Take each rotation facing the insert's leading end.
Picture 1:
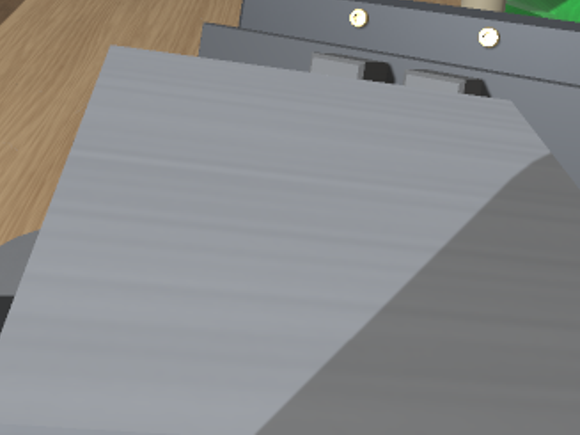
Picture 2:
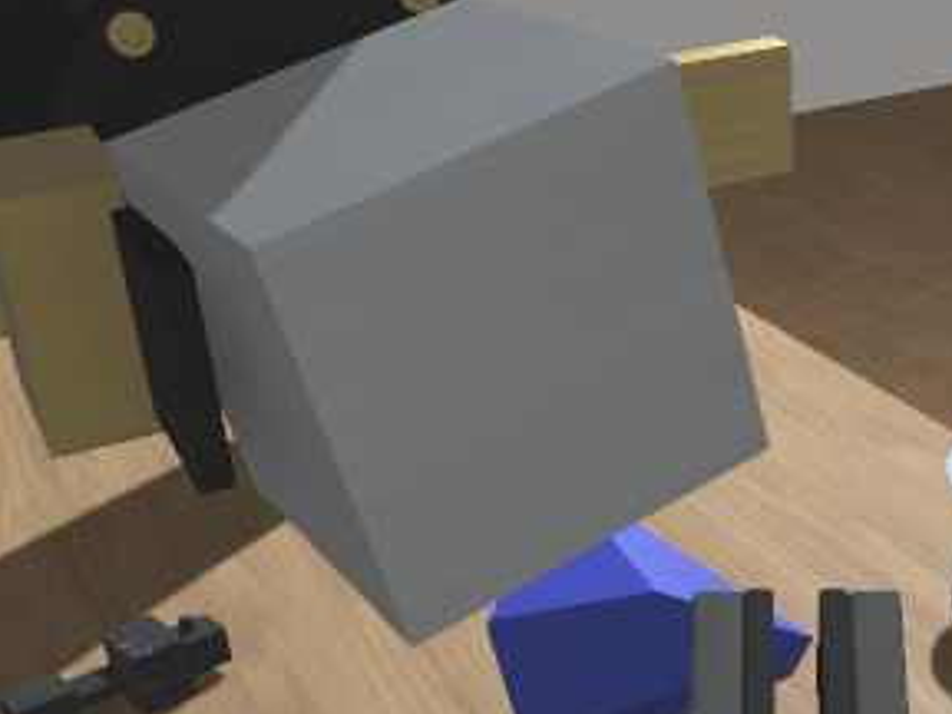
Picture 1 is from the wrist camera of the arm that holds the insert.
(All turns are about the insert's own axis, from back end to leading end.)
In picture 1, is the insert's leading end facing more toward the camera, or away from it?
away

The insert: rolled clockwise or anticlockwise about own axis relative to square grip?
anticlockwise

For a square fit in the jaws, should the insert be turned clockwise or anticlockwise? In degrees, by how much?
clockwise, 11 degrees
